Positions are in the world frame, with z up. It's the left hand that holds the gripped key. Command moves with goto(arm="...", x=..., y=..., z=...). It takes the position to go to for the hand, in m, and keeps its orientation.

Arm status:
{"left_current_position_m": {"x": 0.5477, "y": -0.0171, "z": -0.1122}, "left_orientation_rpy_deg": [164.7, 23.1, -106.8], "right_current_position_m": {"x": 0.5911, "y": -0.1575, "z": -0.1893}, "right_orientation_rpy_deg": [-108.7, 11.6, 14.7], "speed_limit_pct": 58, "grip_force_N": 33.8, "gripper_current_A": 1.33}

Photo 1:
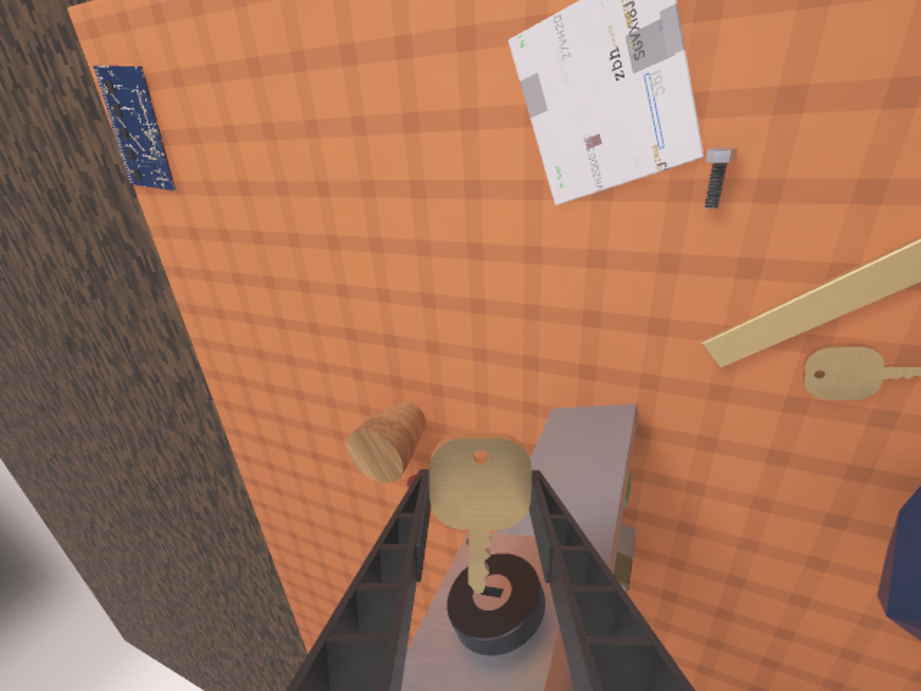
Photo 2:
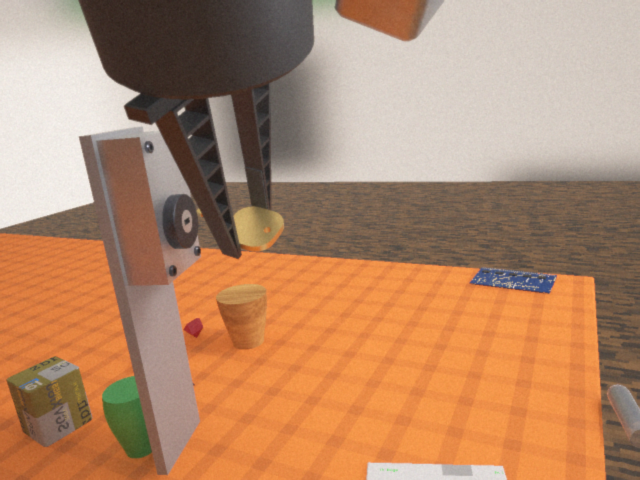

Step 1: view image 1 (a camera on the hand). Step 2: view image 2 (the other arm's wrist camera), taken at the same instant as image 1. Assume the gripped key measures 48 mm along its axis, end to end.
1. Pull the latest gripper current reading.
1.33 A

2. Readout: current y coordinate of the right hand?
-0.1575 m

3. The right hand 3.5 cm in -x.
goto(arm="right", x=0.5561, y=-0.1575, z=-0.1893)
